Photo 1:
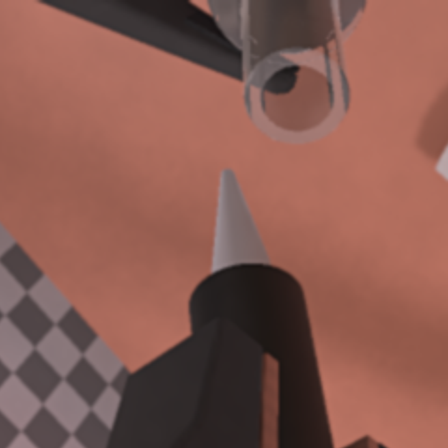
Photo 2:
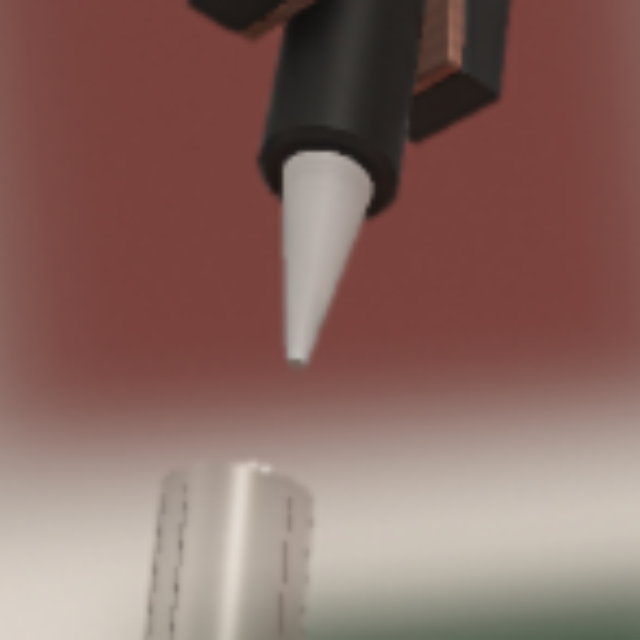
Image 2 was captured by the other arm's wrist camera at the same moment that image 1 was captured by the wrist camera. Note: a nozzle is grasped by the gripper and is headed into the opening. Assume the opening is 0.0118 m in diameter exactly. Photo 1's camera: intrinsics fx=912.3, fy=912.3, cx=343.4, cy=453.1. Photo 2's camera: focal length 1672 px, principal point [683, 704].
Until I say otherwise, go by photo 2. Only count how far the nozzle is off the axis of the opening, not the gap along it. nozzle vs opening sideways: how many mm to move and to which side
5 mm, left
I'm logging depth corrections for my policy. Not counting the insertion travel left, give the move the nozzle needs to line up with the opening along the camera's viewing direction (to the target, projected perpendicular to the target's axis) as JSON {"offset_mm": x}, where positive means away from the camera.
{"offset_mm": 12}
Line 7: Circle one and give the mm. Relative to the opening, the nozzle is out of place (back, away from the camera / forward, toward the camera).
Forward, toward the camera, 12 mm
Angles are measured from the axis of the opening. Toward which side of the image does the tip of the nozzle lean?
Left
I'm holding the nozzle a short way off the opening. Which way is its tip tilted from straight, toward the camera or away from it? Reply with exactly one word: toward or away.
toward
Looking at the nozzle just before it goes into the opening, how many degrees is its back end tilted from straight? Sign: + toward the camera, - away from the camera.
-5°
